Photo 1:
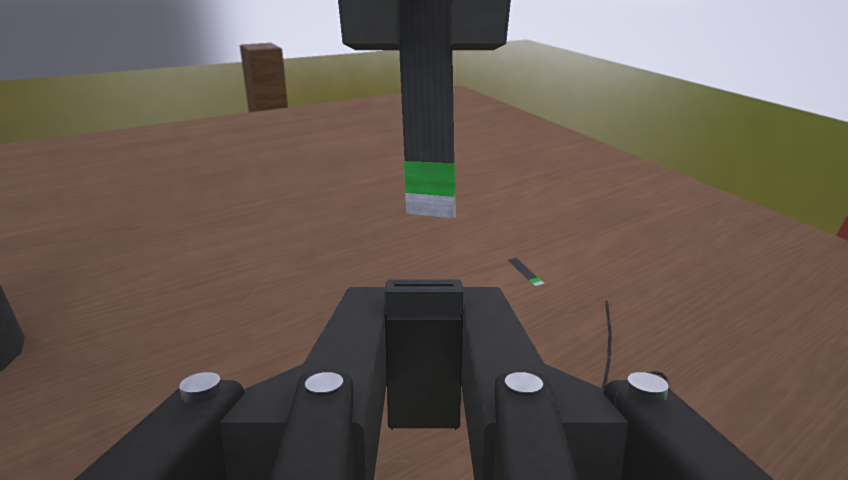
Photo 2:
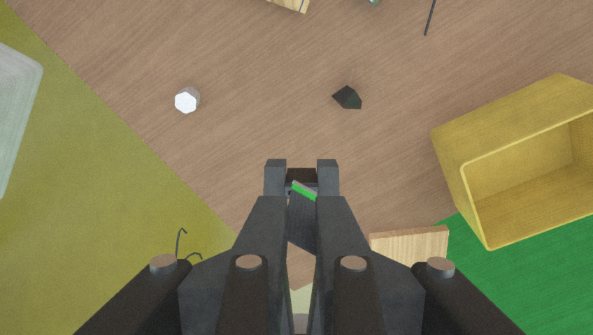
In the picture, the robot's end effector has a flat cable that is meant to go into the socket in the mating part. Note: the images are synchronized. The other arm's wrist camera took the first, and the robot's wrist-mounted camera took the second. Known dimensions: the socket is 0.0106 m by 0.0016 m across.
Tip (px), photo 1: (430, 215)
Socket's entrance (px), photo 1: (424, 284)
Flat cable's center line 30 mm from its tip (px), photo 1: (425, 43)
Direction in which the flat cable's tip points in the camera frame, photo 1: [0.04, 0.95, 0.30]
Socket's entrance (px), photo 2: (301, 193)
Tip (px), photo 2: (304, 187)
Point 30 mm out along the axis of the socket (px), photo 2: (301, 224)
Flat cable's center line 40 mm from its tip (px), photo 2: (300, 236)
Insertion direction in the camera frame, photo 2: [0.02, -0.27, 0.96]
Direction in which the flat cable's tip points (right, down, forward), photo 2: [0.05, -0.28, 0.96]
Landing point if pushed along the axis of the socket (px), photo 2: (304, 178)
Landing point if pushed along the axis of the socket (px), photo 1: (430, 271)
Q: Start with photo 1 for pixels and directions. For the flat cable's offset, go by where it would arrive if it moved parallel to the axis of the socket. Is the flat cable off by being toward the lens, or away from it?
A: Away from the lens, 6.5 mm.
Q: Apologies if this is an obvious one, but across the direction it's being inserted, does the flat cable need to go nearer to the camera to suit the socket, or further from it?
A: nearer
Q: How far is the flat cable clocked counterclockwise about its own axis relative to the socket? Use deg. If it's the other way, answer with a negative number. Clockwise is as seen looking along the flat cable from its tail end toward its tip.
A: -30
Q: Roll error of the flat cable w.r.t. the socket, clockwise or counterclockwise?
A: Clockwise
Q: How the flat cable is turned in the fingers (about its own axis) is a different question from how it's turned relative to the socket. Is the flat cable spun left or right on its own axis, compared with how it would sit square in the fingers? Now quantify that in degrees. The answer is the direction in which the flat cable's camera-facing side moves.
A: Left, 30 degrees
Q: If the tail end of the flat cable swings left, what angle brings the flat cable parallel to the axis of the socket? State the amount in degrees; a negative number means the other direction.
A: -2
